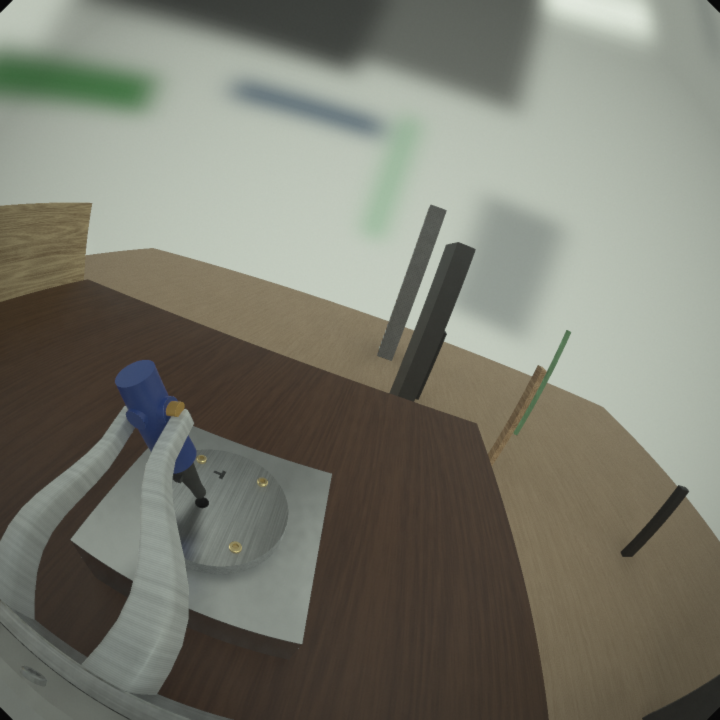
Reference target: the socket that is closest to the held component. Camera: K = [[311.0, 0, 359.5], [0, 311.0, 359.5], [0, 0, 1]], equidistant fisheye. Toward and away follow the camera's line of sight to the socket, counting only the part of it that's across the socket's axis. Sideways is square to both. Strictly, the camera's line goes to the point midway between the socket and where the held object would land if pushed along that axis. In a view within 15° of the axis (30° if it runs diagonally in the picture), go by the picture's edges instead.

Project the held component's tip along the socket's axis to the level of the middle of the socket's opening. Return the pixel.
[200, 497]

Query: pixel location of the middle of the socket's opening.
[202, 502]

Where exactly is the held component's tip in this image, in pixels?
[200, 493]

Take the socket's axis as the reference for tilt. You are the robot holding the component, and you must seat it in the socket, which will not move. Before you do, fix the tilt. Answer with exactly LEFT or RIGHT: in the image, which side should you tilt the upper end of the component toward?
RIGHT

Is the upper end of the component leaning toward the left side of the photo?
Yes

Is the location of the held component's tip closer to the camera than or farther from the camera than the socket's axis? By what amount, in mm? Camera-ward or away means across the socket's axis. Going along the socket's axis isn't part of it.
Farther, 3.0 mm

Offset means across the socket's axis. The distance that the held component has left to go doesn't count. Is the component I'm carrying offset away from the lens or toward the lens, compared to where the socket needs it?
It's offset away from the lens.

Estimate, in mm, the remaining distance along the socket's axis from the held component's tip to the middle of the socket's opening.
3.1 mm

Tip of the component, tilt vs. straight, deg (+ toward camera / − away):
-4°

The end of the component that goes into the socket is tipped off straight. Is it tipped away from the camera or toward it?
away

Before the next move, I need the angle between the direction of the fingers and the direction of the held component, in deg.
90°

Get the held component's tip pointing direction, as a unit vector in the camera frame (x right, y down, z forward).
[0.00, 0.83, 0.56]
